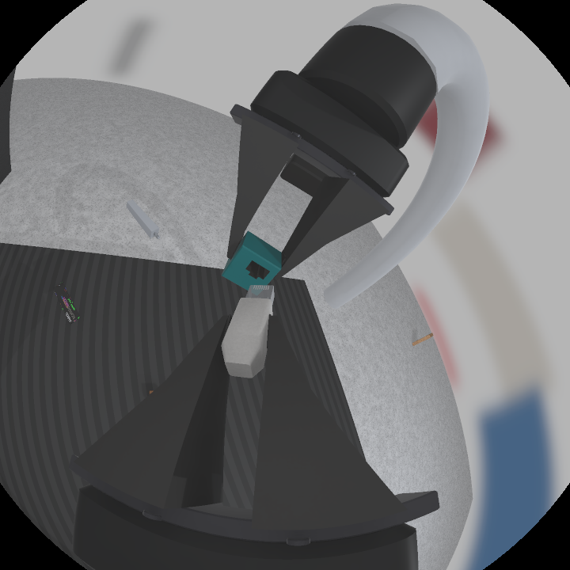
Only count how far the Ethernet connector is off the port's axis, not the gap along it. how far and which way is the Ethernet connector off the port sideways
4.2 mm right
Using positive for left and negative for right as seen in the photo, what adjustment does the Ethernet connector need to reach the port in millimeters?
+4.2 mm
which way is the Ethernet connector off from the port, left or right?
right
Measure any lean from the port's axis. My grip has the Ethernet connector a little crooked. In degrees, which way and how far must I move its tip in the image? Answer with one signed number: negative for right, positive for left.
6°
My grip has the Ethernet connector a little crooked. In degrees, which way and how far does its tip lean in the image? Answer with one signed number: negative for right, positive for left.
-6°
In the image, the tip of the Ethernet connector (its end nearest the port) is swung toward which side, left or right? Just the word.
right
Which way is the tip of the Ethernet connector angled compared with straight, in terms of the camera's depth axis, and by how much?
Away from the camera, 3°
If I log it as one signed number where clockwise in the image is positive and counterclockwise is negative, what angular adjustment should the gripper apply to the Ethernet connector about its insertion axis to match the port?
39°
